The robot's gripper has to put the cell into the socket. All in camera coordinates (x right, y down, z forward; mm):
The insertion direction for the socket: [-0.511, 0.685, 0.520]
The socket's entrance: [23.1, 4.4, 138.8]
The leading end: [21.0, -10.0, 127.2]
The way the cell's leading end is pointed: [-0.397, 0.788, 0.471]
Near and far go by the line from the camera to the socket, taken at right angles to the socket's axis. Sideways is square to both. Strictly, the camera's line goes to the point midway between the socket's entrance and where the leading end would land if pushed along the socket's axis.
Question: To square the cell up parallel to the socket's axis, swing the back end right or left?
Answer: Right

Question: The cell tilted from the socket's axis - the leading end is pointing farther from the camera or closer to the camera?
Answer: Closer

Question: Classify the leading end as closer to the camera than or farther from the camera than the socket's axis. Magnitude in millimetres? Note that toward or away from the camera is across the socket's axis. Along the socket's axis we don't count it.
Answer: 5.8 mm closer

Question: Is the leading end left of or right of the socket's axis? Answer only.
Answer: Left
